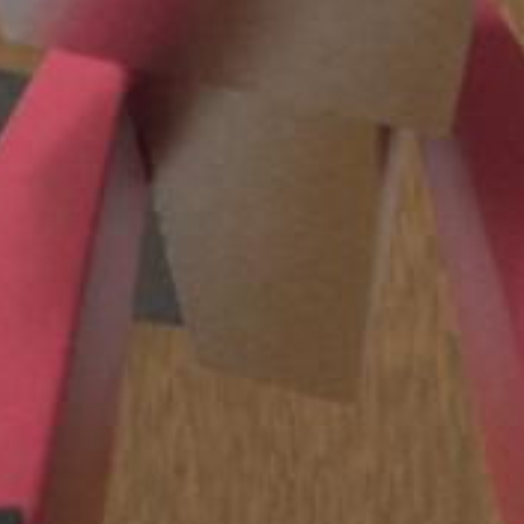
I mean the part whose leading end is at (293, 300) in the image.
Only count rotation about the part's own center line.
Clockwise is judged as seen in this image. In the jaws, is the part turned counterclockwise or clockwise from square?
clockwise
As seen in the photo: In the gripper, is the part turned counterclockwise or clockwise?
clockwise
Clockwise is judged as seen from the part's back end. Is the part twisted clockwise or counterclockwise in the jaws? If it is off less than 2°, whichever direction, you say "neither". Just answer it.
clockwise
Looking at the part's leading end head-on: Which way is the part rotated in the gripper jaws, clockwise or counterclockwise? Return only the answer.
counterclockwise
